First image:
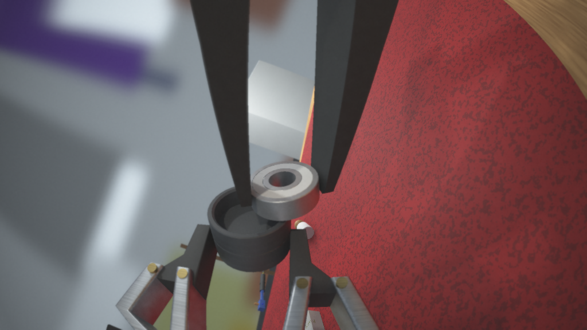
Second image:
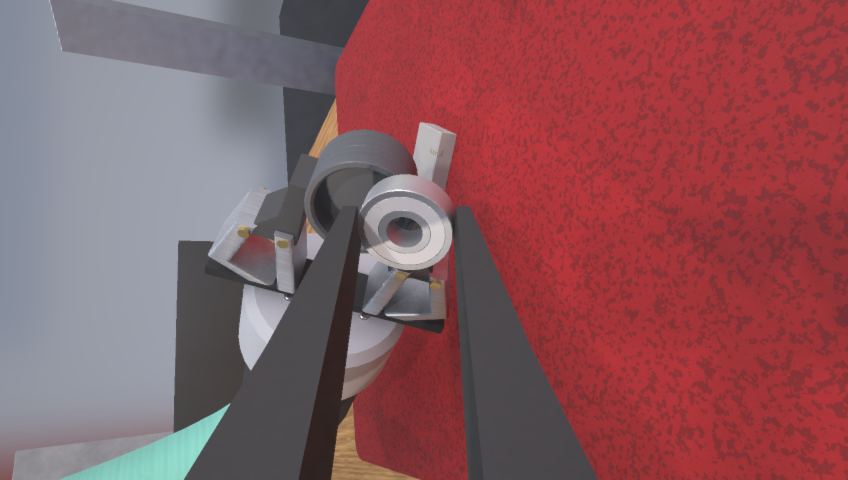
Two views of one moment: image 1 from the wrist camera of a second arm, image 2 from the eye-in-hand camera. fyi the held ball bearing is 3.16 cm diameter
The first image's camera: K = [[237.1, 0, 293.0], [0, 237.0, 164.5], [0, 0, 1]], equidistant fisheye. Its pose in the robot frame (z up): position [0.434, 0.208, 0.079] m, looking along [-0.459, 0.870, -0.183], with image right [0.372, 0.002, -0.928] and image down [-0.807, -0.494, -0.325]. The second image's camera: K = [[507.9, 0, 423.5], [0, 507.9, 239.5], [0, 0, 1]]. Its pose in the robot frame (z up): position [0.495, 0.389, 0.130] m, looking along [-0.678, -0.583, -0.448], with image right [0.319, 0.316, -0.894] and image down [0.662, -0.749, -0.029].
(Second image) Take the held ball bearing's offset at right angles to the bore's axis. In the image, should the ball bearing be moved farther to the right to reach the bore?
No
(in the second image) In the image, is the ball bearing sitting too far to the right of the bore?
Yes
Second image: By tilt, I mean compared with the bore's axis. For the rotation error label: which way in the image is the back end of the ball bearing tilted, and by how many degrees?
Left, 7°
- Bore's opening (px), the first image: (248, 207)
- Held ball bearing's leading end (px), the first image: (285, 196)
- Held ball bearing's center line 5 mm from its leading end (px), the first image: (283, 188)
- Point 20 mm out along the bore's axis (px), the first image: (244, 168)
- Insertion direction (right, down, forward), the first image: [-0.02, 0.87, 0.49]
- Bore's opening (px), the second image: (360, 211)
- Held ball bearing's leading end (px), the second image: (409, 215)
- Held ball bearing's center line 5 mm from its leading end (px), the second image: (406, 224)
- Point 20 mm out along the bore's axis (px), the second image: (352, 247)
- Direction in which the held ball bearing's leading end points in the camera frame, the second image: [0.14, -0.58, 0.80]
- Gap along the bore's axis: 2.3 mm
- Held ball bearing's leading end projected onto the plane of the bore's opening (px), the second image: (409, 211)
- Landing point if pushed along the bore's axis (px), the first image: (285, 200)
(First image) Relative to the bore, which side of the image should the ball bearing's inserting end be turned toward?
Left
